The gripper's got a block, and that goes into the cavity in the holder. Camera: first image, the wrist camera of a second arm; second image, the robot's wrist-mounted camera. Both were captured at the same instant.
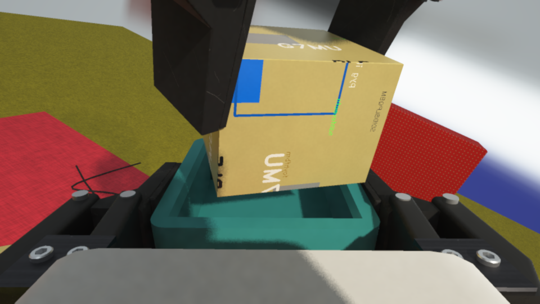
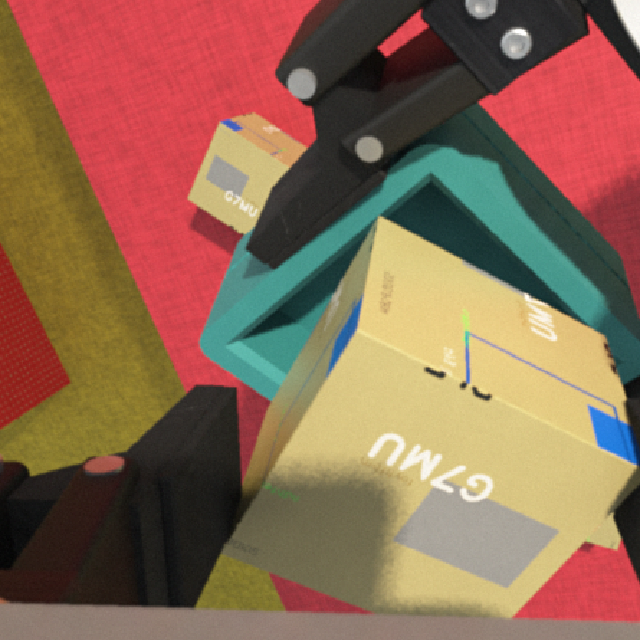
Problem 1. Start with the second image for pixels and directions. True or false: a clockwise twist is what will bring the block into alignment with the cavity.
True
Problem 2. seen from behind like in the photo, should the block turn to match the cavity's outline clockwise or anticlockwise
clockwise
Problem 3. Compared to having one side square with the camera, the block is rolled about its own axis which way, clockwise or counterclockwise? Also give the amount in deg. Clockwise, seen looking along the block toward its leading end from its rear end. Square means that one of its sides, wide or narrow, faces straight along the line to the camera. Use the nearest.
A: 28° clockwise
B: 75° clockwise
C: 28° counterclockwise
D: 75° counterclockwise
A
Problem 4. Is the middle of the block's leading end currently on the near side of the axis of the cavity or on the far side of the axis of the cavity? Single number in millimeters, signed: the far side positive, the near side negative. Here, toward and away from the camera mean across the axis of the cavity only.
-5.2
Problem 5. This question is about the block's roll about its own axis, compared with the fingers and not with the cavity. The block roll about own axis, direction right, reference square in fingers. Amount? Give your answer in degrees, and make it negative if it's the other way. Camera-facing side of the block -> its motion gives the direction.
28
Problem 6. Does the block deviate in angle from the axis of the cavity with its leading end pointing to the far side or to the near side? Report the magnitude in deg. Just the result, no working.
8° to the far side
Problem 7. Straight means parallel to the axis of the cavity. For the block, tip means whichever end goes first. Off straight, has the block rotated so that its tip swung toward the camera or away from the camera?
Away from the camera
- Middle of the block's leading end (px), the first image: [272, 149]
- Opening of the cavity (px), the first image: [265, 171]
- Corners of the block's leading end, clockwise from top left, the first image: [199, 123], [307, 120], [364, 182], [217, 197]
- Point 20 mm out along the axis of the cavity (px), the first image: [266, 125]
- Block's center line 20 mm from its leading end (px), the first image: [279, 99]
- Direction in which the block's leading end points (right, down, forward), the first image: [-0.11, 0.86, 0.50]
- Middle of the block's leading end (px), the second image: [430, 373]
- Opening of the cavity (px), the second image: [425, 353]
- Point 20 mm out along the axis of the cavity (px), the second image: [421, 419]
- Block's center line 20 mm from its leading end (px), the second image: [428, 436]
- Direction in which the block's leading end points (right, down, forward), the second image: [0.01, -0.52, 0.85]
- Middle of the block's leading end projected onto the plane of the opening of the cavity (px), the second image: [432, 335]
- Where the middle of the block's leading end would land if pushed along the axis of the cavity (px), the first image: [272, 177]
